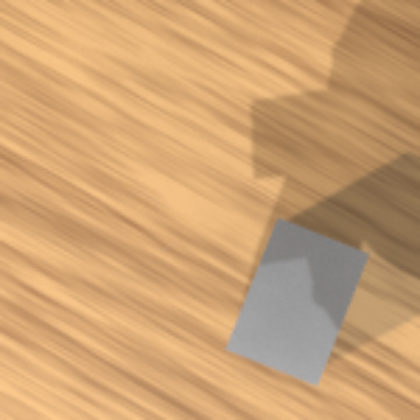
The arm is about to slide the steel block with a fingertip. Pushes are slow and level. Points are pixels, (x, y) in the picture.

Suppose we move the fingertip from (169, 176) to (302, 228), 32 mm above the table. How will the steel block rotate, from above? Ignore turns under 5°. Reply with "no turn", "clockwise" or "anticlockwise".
clockwise
